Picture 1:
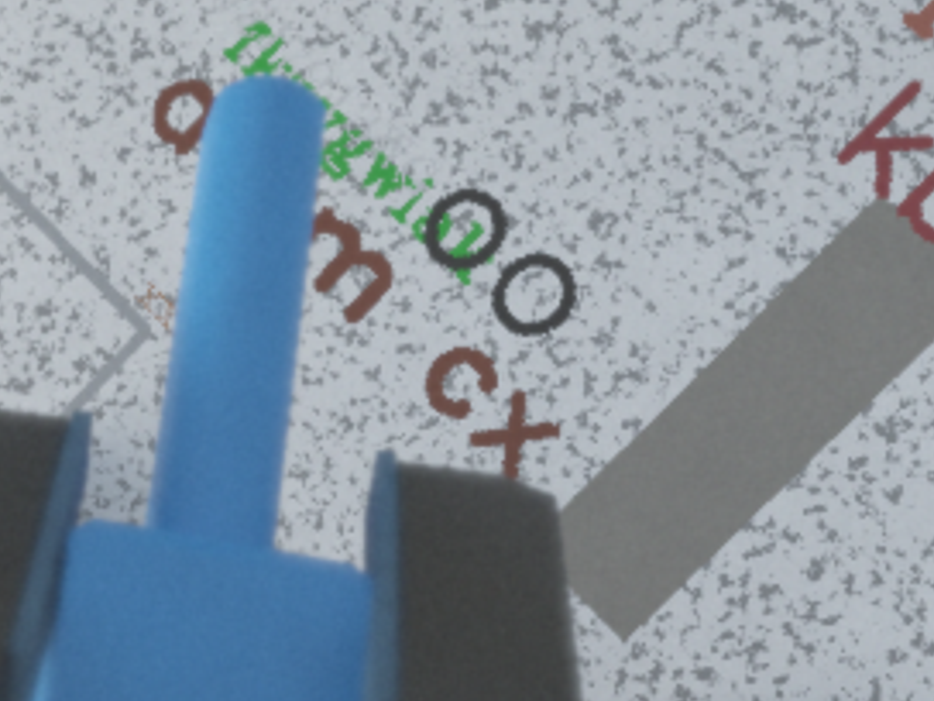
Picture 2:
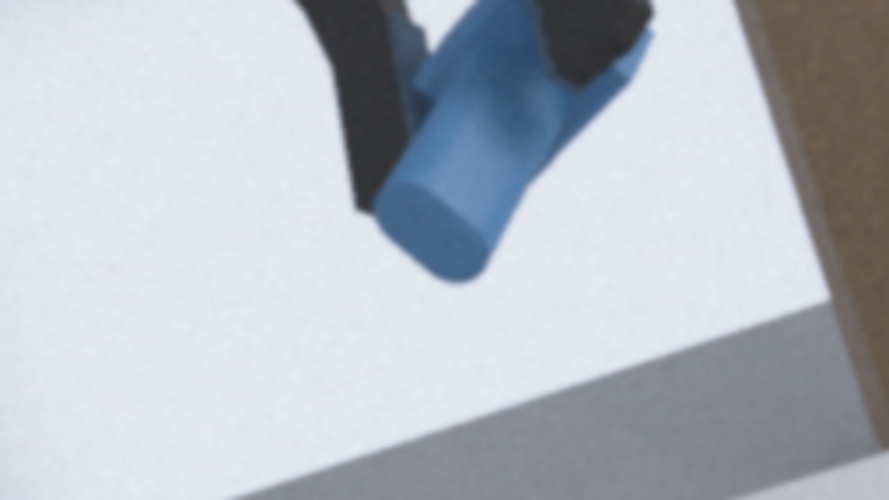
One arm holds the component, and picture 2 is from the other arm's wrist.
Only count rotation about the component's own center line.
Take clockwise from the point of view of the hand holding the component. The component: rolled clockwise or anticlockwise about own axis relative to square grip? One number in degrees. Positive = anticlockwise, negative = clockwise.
-8

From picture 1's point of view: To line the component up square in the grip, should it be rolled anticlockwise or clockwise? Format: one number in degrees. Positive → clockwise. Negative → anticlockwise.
-8

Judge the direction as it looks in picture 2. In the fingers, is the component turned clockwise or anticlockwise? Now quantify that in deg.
Anticlockwise, 8°
